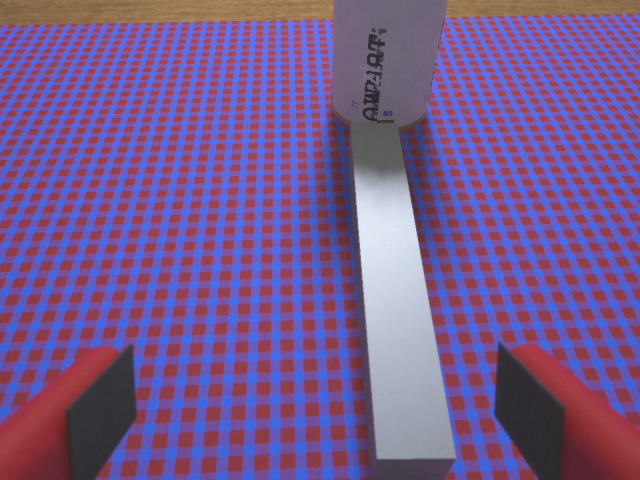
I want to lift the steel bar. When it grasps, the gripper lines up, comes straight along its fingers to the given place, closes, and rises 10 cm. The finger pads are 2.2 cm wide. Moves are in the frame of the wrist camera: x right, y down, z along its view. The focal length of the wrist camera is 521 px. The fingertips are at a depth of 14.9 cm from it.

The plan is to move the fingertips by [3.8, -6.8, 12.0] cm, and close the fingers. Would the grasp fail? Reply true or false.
true
